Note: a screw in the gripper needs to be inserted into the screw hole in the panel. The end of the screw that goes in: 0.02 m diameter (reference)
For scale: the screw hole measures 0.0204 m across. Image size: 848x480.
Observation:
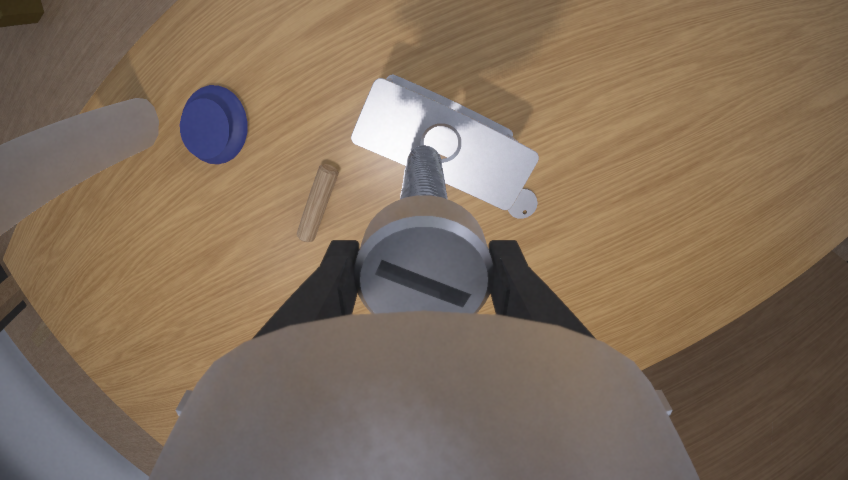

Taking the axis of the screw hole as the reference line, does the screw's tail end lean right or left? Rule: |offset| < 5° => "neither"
neither
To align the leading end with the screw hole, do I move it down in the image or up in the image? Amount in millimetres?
Up, 8 mm
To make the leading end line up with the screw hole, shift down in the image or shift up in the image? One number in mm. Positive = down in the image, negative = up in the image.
-8
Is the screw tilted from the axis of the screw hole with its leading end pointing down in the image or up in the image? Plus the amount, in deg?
Up, 0.1°
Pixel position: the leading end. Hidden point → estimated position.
(423, 161)
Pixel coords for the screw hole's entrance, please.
(441, 143)
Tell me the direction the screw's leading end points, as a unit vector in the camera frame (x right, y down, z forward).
[0.00, -0.46, 0.89]
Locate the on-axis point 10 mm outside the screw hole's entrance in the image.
(441, 147)
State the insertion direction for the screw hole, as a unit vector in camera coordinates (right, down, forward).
[0.01, -0.46, 0.89]
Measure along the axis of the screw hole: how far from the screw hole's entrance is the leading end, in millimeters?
Unclear from nearly end-on: probably 2 to 25 mm. A side view would help.
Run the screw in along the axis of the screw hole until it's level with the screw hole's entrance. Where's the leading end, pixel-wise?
(424, 156)
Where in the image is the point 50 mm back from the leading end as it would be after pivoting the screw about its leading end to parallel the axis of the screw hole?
(423, 190)
